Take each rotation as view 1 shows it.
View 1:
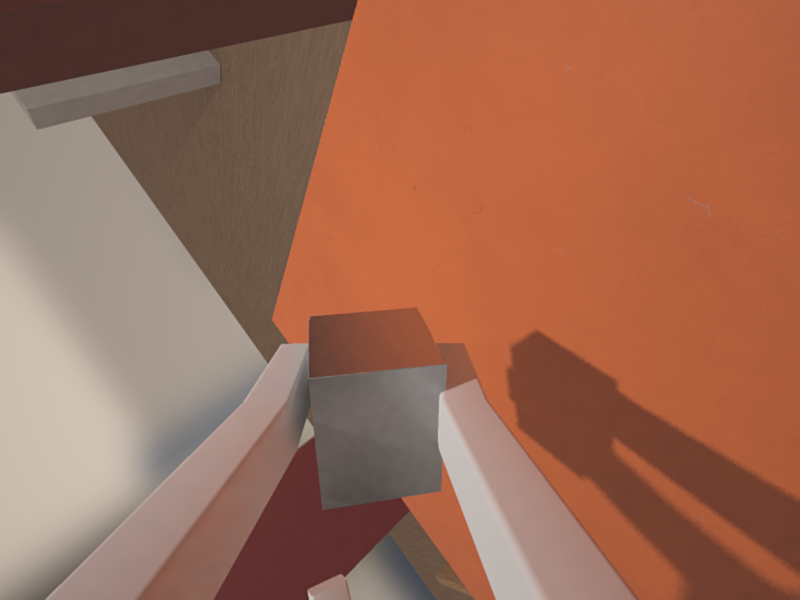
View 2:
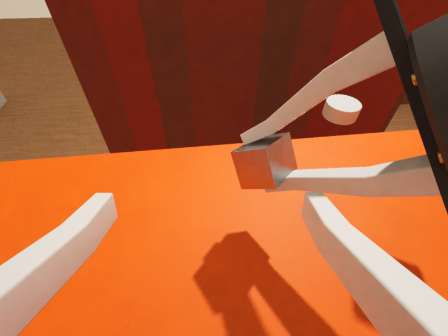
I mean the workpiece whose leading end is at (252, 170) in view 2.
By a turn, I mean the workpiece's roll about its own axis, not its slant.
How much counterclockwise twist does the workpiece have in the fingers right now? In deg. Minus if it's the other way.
11
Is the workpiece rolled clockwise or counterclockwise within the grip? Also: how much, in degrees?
counterclockwise, 11 degrees
